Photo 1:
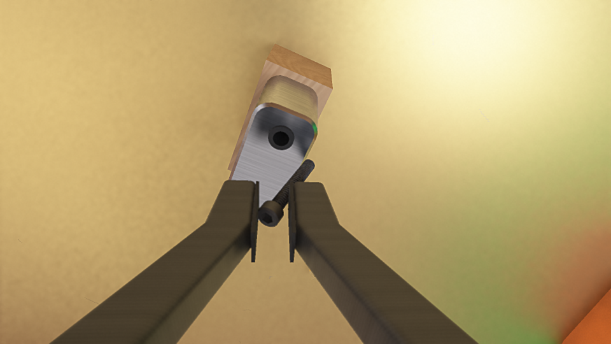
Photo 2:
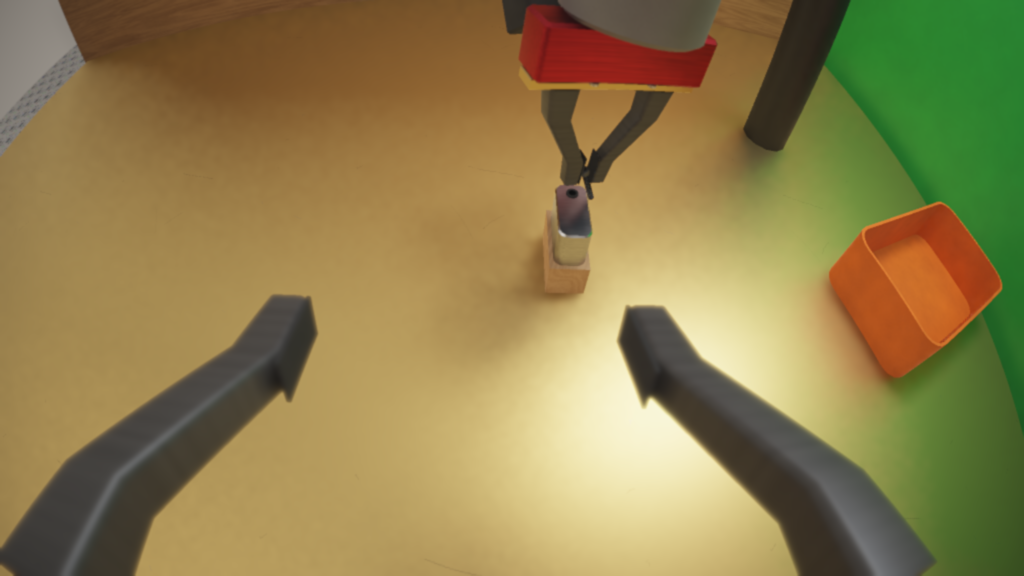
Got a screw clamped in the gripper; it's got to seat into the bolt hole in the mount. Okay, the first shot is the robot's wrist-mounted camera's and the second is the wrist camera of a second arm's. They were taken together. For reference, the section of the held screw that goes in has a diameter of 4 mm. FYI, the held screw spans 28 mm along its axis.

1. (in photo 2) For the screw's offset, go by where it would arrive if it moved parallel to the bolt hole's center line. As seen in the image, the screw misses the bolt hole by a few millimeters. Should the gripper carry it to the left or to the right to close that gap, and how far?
To the left, 12.2 mm
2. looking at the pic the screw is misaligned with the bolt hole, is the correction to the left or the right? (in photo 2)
to the left
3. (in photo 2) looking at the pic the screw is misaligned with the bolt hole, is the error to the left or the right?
to the right
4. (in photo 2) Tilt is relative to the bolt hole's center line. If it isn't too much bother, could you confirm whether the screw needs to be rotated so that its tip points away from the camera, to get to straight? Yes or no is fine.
No
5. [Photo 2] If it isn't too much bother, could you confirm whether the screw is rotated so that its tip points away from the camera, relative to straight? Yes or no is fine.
Yes
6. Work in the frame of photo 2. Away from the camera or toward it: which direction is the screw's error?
Toward the camera.
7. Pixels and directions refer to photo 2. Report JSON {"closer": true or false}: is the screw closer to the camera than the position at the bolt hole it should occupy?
{"closer": true}
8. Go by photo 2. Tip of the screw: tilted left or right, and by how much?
Right by 17°
